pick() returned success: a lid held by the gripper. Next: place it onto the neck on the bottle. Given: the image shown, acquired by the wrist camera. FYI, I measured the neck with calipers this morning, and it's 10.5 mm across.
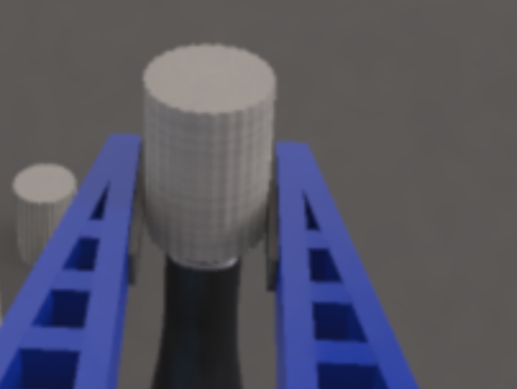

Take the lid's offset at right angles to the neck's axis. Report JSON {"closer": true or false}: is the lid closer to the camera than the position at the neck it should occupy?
{"closer": true}

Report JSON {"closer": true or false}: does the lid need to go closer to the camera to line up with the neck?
{"closer": false}

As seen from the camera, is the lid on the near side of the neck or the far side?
near
